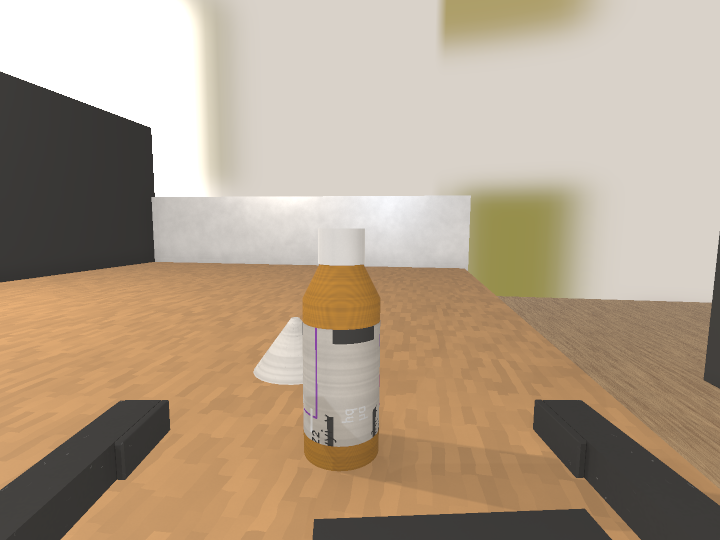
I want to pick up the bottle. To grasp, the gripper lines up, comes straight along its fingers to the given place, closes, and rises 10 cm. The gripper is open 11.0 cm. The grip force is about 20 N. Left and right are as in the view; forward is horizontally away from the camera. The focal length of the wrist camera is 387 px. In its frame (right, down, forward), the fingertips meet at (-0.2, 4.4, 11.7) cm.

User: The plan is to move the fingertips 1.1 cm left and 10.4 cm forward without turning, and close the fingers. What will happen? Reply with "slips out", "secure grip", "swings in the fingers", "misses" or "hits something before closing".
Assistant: slips out

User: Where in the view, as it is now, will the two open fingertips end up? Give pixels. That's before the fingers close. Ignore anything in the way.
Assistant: (239, 325) and (432, 325)

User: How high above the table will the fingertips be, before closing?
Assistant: 8.4 cm
